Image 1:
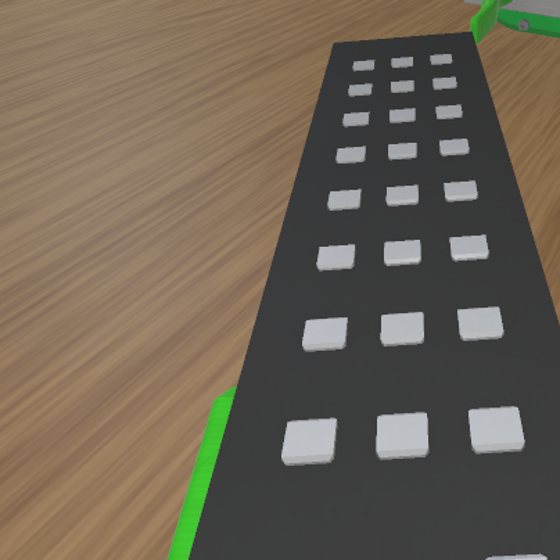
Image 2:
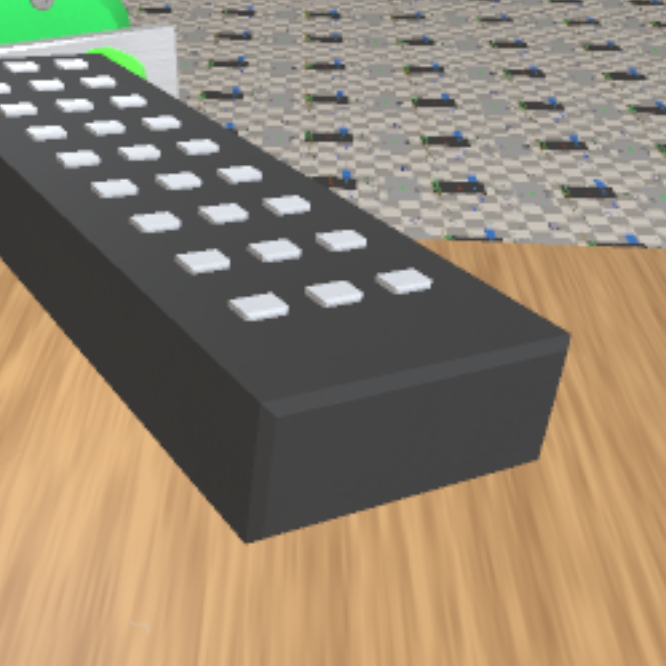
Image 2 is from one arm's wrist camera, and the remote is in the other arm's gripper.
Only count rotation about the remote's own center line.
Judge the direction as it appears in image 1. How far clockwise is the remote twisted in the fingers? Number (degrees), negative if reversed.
-5
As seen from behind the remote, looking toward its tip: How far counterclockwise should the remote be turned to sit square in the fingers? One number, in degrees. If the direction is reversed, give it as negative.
-5
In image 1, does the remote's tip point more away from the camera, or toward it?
Away
